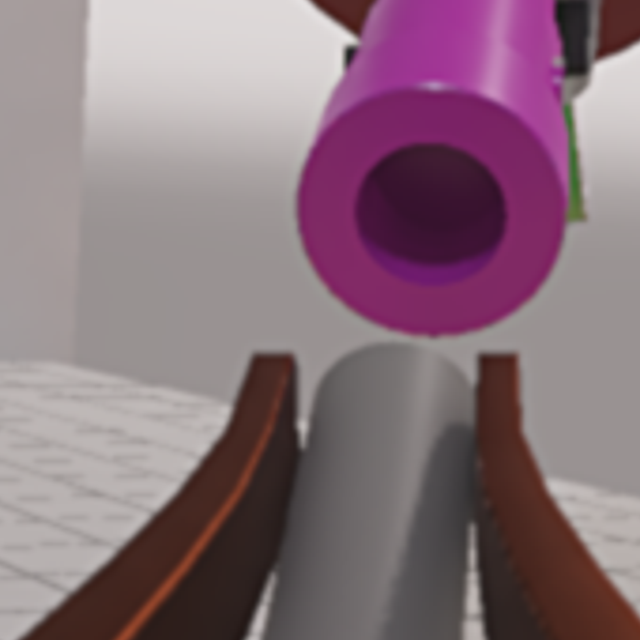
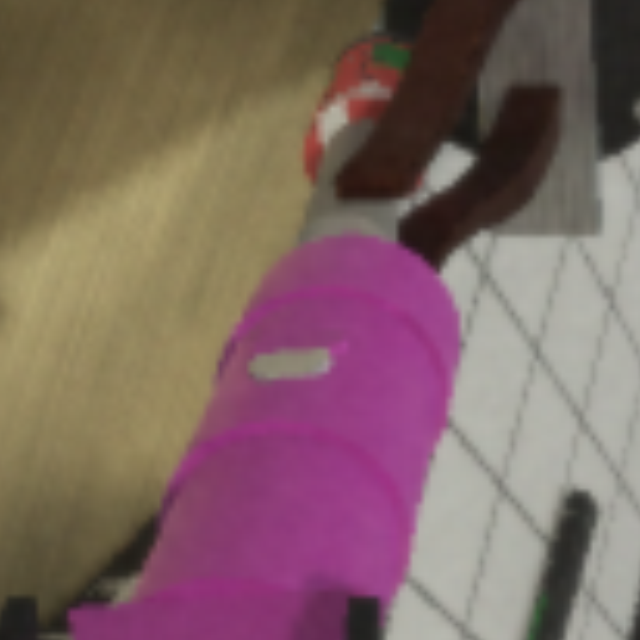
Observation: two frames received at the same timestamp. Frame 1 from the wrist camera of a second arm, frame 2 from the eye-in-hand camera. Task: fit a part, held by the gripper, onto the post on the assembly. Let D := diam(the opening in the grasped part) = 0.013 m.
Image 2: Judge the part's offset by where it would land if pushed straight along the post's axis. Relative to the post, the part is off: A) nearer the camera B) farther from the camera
A
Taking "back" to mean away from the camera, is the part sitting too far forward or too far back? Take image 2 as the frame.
too far forward
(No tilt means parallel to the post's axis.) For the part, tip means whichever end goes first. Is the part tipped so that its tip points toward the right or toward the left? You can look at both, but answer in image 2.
Its tip points toward the right.
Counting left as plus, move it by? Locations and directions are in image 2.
2.7 mm
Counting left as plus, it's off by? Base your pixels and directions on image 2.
-2.7 mm
